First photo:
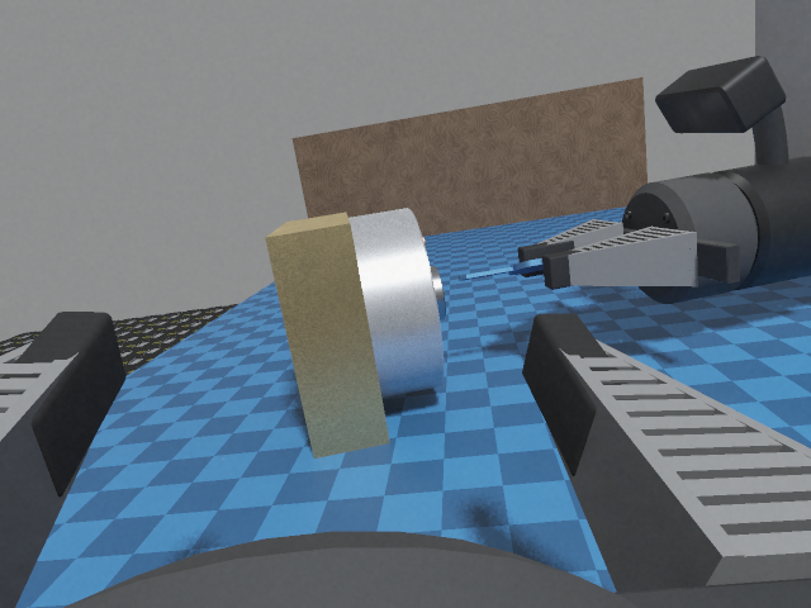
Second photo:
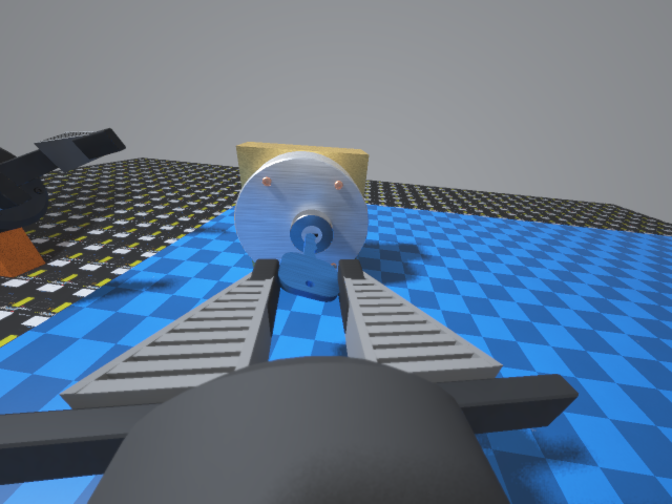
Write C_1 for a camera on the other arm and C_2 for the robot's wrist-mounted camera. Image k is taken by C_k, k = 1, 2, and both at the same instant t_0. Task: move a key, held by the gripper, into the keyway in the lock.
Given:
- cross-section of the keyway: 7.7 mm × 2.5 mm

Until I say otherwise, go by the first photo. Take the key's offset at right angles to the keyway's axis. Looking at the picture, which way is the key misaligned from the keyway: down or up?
Up
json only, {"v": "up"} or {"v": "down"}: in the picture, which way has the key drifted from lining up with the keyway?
{"v": "up"}
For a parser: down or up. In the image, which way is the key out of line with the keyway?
up
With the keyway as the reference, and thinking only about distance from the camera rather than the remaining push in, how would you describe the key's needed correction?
Further from the camera
